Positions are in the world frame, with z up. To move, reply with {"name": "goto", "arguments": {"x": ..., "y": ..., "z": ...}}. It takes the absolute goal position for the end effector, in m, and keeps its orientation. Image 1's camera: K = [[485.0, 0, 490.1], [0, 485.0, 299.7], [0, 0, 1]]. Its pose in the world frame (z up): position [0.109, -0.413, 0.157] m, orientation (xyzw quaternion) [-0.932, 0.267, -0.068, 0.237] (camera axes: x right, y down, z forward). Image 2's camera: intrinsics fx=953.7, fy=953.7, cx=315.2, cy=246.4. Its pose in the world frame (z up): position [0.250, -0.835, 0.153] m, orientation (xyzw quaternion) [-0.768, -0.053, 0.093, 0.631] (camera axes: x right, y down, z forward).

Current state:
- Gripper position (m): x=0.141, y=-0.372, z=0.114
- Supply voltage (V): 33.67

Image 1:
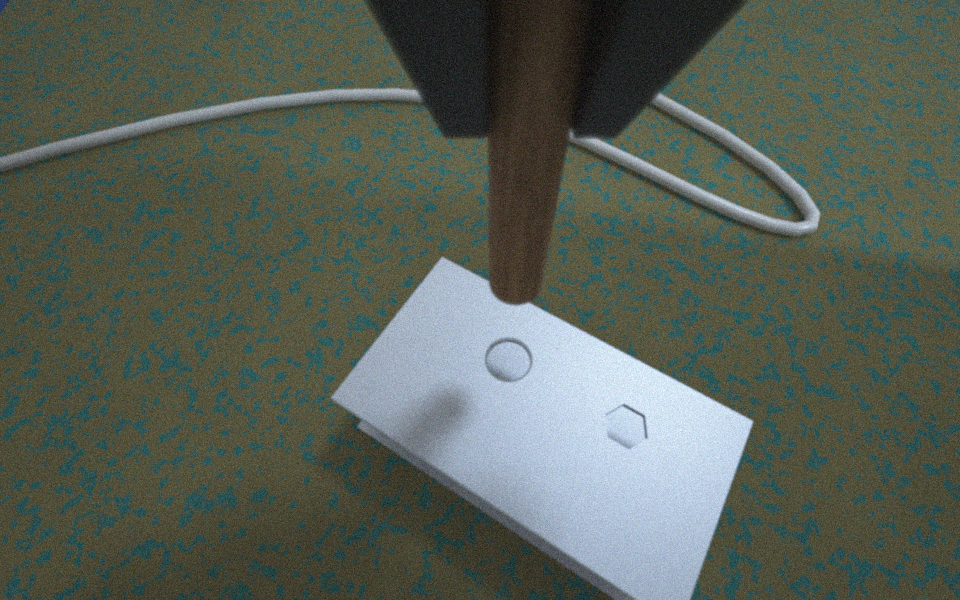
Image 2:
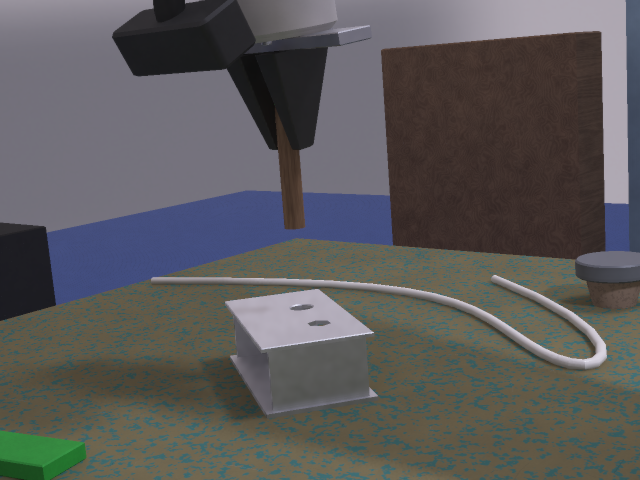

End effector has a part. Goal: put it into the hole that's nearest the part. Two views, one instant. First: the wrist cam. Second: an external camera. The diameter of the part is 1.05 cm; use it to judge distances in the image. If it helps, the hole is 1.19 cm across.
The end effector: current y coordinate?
-0.372 m
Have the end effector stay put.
{"name": "goto", "arguments": {"x": 0.141, "y": -0.372, "z": 0.114}}
